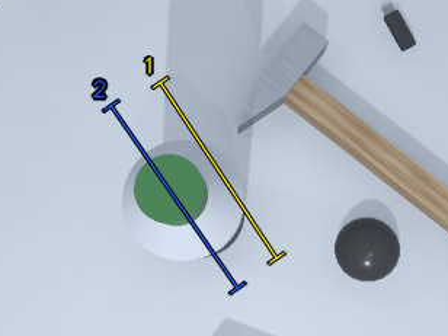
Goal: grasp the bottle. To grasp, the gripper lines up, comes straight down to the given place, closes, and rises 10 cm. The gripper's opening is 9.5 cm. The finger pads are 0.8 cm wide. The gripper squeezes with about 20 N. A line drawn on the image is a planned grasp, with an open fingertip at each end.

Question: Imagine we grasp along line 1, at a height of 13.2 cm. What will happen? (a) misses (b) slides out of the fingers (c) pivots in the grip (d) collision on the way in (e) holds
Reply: a
